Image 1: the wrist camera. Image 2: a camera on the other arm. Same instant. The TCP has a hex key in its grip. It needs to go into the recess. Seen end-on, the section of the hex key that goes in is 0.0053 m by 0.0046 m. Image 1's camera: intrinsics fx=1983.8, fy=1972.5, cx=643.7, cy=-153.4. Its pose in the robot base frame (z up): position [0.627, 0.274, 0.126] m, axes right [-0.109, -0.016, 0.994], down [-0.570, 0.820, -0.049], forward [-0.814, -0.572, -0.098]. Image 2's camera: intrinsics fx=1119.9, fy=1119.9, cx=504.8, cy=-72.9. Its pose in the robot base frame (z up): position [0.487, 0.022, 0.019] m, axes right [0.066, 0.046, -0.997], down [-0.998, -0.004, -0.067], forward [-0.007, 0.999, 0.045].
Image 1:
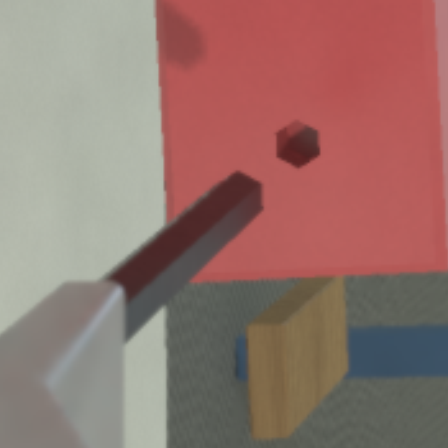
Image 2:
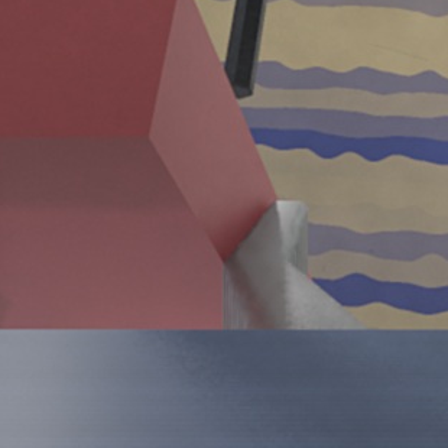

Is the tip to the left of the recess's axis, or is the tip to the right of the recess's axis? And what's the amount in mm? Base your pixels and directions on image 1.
0.0 mm
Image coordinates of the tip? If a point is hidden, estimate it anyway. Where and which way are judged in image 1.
(239, 196)
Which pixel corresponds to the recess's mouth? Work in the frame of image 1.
(297, 144)
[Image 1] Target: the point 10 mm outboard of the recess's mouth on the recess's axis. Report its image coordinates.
(279, 160)
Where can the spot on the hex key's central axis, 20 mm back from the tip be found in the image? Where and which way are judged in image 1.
(187, 242)
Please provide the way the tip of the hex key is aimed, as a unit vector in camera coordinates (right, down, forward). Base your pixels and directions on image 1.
[0.02, -0.02, 1.00]
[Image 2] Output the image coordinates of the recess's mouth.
(207, 280)
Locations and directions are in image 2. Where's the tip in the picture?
(236, 92)
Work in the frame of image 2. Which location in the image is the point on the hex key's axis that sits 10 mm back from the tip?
(245, 37)
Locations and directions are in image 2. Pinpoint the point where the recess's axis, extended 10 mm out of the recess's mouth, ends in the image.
(218, 212)
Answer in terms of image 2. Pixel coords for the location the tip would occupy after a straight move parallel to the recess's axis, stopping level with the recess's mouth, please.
(207, 280)
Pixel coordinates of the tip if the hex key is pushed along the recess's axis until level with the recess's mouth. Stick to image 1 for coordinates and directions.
(297, 144)
